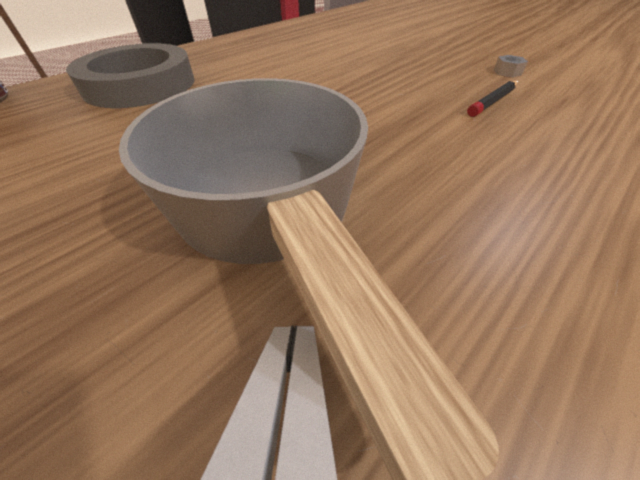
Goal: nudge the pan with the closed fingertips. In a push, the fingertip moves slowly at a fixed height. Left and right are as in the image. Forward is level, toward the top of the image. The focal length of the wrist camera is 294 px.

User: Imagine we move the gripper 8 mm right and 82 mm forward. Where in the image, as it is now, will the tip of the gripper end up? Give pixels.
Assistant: (315, 198)

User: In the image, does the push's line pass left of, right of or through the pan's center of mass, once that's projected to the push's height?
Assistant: Right of it

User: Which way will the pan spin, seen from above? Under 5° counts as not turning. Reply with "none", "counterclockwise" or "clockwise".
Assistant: counterclockwise
